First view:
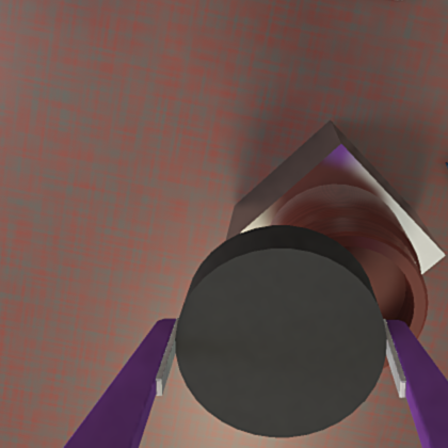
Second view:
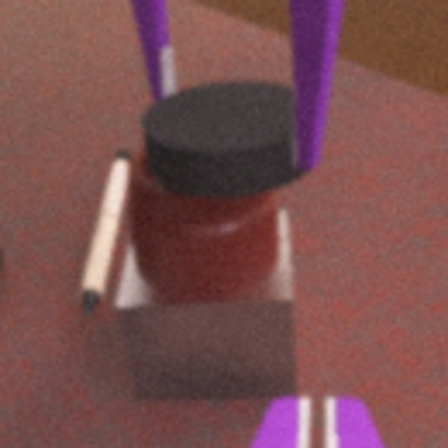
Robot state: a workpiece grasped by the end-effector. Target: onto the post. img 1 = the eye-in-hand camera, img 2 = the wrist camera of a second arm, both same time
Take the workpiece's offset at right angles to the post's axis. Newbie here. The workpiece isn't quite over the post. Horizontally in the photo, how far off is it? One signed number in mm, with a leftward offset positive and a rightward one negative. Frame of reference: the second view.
-10.4 mm
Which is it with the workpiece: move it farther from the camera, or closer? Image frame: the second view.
Move it farther from the camera, 15.4 mm.
